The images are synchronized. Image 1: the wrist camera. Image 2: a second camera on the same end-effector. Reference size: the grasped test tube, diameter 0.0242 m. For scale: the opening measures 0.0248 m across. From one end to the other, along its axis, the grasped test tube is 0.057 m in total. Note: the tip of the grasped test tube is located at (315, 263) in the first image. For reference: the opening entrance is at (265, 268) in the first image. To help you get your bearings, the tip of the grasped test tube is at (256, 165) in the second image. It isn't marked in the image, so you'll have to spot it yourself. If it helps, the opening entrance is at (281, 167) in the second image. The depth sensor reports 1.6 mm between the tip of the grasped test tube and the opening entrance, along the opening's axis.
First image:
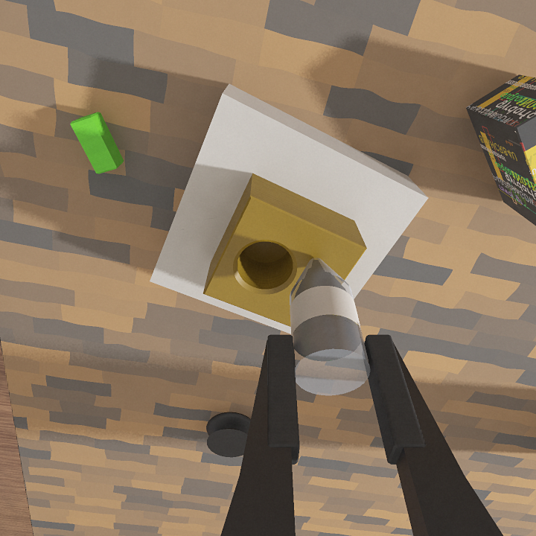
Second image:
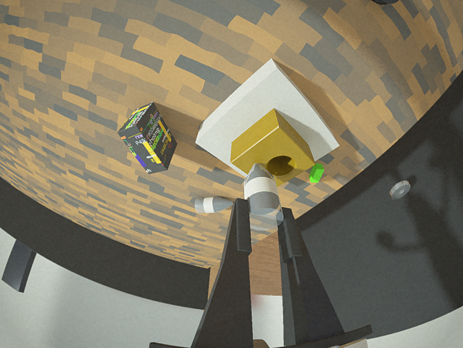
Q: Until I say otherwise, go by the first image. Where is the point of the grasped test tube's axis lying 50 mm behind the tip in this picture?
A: (329, 356)
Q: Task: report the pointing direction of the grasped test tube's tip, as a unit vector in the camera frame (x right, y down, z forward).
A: [0.01, -0.63, 0.78]
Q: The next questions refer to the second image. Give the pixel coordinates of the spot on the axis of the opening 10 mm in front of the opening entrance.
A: (282, 176)
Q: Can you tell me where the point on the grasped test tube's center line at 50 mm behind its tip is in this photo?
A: (263, 212)
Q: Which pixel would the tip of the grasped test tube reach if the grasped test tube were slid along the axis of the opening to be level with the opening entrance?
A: (256, 164)
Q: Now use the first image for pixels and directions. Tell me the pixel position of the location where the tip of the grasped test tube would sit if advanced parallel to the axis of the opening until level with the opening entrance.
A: (315, 261)
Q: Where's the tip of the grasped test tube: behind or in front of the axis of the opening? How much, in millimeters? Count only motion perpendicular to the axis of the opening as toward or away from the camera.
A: in front, 1.2 mm
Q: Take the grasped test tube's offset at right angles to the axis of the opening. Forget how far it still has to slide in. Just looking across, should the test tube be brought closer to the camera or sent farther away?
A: farther away
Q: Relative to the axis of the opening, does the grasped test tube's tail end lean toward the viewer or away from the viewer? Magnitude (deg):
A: away, 7 degrees
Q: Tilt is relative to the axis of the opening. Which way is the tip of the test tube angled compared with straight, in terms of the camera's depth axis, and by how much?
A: Toward the camera, 7°
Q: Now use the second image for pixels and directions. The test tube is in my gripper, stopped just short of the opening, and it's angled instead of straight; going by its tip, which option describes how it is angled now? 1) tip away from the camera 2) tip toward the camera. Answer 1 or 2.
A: 1
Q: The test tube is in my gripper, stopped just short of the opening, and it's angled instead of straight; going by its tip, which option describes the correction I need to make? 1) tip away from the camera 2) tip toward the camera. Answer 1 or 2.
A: 2
